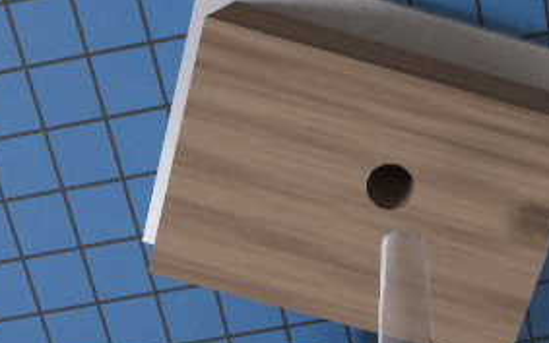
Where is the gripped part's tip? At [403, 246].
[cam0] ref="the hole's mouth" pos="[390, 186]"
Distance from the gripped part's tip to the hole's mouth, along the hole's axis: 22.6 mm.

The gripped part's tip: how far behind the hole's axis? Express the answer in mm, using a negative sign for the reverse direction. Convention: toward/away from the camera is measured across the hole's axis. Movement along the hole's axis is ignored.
5.5

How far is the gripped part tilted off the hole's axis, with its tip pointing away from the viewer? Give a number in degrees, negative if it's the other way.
-5

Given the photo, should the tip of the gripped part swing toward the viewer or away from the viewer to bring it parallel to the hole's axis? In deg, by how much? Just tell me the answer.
away, 5°
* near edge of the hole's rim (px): [390, 163]
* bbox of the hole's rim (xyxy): [366, 163, 414, 209]
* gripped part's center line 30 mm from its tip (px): [405, 320]
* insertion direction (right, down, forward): [0.02, -0.31, 0.95]
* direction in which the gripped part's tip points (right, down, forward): [0.02, -0.38, 0.92]
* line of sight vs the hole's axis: 16°
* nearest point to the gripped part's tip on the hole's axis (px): [389, 219]
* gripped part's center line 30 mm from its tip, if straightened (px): [405, 307]
